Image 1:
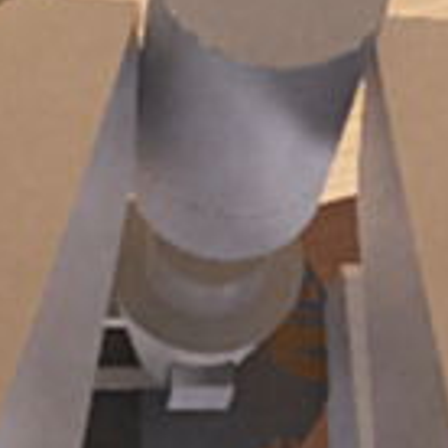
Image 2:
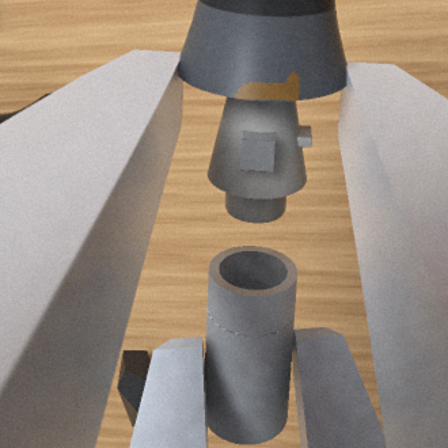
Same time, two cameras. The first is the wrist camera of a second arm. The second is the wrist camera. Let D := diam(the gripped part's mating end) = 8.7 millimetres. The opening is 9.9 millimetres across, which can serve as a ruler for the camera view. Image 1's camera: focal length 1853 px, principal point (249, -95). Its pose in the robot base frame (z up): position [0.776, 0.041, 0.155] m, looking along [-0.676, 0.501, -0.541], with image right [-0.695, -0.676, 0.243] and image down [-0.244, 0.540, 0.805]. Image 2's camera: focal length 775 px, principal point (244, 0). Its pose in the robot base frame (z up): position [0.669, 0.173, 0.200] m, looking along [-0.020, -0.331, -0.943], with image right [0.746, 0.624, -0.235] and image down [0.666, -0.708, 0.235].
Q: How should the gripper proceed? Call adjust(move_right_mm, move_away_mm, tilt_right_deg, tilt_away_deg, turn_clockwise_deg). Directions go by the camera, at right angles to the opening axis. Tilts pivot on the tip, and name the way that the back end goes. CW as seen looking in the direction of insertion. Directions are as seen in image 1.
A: adjust(-0.2, -0.1, 0, 0, 0)
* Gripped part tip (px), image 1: (213, 228)
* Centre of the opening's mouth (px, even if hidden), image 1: (225, 164)
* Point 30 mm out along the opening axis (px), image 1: (183, 339)
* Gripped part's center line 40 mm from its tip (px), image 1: (164, 423)
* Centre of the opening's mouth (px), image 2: (253, 269)
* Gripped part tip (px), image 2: (255, 208)
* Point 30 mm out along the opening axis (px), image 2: (264, 70)
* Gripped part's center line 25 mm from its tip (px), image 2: (264, 37)
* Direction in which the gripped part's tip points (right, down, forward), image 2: [-0.05, 0.97, 0.23]
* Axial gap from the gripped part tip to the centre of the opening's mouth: 9.6 mm
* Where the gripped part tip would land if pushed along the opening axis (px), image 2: (251, 269)
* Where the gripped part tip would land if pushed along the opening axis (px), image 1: (228, 164)
